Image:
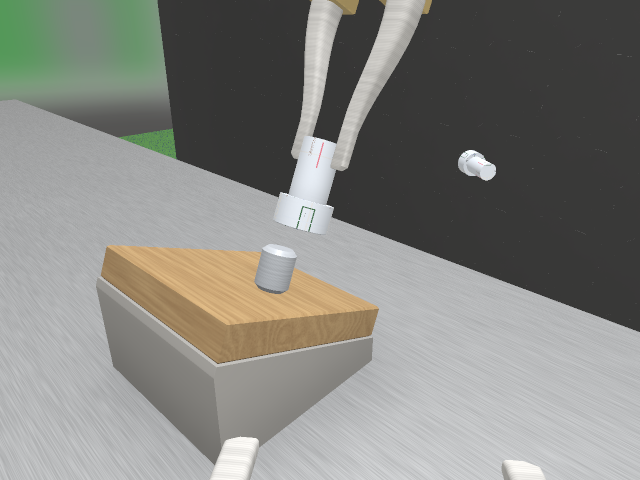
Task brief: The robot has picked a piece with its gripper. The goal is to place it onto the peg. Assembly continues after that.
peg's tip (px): (280, 247)
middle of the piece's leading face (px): (299, 227)
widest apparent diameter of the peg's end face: 26 px
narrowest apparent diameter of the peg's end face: 5 px
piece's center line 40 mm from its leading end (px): (323, 142)
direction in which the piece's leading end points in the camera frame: [-0.27, 0.96, 0.10]
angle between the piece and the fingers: 1°
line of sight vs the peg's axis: 80°
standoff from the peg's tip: 9 mm
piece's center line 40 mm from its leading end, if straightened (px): (322, 141)
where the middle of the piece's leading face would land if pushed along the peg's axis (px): (294, 246)
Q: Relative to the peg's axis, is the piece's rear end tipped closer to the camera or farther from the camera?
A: farther
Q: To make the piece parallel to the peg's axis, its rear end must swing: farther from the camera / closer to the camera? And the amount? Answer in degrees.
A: closer, 2°
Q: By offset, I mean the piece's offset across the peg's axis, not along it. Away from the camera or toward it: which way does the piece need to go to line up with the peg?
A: toward
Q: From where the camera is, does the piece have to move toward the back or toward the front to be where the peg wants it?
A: front
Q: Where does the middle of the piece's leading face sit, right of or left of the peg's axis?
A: right
